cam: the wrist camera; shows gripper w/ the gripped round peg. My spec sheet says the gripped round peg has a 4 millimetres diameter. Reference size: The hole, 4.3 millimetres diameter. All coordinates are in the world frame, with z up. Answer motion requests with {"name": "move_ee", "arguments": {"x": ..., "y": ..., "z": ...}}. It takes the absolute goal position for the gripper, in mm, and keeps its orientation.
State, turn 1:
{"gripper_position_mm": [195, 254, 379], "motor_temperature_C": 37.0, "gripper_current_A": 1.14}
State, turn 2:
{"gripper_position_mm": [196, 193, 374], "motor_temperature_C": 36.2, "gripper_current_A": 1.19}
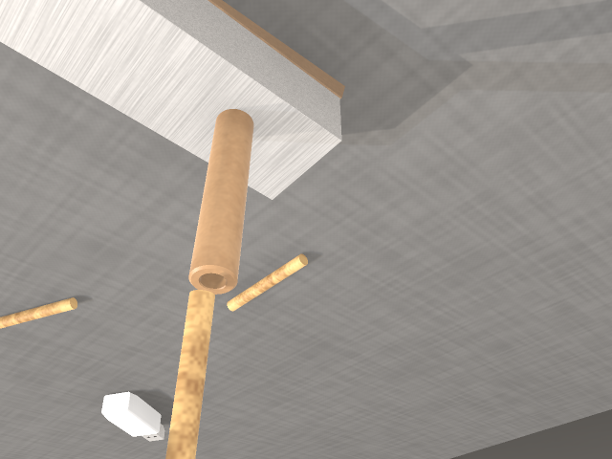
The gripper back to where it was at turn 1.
{"name": "move_ee", "arguments": {"x": 195, "y": 254, "z": 379}}
